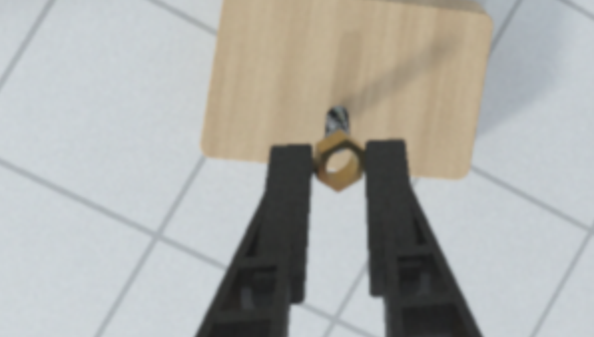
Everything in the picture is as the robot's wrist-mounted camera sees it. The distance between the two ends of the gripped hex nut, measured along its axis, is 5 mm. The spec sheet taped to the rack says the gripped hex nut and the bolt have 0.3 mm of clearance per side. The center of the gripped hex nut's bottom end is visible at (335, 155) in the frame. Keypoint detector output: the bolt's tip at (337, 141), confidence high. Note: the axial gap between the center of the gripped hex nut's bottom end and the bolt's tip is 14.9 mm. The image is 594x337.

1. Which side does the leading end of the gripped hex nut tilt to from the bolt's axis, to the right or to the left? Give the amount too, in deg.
left, 16°
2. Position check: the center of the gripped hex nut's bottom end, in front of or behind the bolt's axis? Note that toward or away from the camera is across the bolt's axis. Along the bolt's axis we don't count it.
in front
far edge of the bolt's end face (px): (336, 154)
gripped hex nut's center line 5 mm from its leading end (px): (342, 165)
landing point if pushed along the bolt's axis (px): (336, 126)
